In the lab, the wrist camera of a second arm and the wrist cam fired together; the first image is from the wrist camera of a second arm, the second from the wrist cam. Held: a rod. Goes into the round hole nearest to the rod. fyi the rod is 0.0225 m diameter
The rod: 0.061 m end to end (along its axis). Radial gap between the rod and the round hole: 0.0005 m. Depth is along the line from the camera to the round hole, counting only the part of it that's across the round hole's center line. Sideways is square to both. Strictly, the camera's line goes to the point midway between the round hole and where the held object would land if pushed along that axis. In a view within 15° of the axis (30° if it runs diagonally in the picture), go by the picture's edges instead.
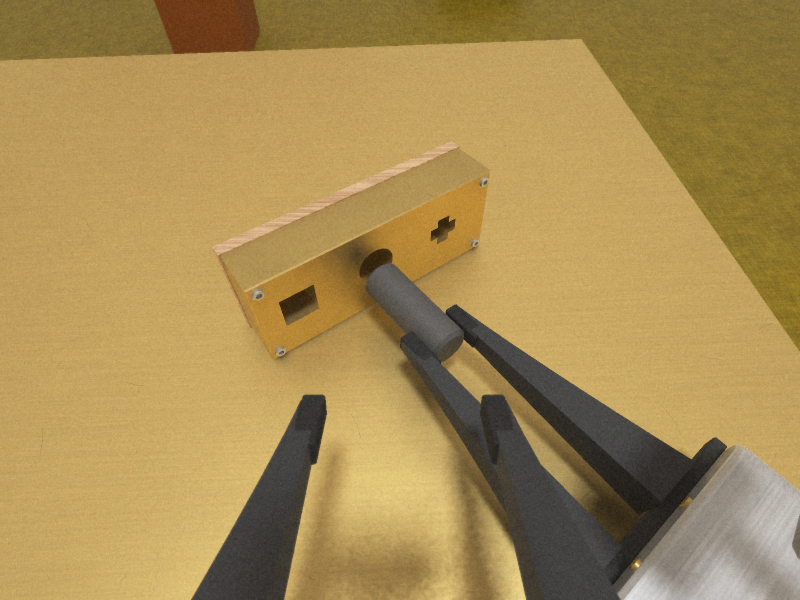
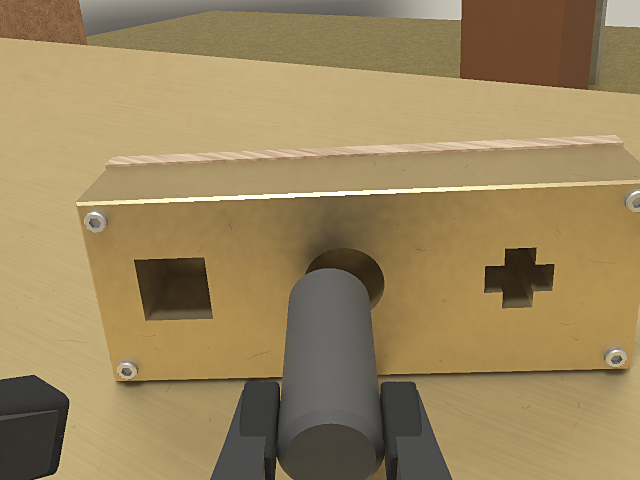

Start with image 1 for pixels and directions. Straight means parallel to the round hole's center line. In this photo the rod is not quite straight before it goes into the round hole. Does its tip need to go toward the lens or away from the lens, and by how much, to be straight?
Away from the lens, 3°
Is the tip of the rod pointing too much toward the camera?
Yes
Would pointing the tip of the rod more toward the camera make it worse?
Yes
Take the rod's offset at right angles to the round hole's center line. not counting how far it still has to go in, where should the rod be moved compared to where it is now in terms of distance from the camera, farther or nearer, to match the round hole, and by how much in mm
farther, 2 mm
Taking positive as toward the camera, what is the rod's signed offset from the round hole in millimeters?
+2 mm
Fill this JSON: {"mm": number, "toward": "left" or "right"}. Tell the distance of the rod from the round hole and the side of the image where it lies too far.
{"mm": 4, "toward": "left"}
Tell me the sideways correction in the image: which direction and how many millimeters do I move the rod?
Right, 4 mm
